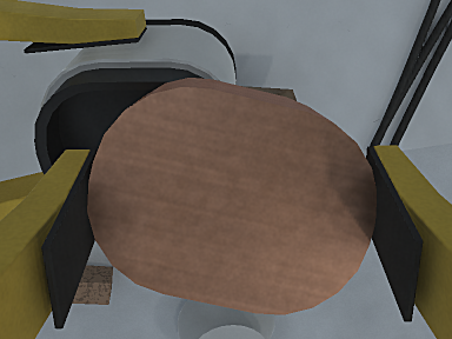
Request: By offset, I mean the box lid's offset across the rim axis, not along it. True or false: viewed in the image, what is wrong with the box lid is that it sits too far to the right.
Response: True
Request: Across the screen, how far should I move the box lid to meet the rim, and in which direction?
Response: 22.0 mm to the left
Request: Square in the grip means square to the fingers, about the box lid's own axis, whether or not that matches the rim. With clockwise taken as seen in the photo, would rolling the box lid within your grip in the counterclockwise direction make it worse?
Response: No
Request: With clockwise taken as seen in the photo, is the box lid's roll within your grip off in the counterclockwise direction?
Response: No
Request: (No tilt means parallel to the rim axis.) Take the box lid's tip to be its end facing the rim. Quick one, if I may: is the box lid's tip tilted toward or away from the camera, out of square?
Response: Away
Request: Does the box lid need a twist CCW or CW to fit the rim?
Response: It needs a 14° twist CCW.
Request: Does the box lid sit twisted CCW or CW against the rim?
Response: It sits twisted 14° CW.
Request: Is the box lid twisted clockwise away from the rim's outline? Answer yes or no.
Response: Yes
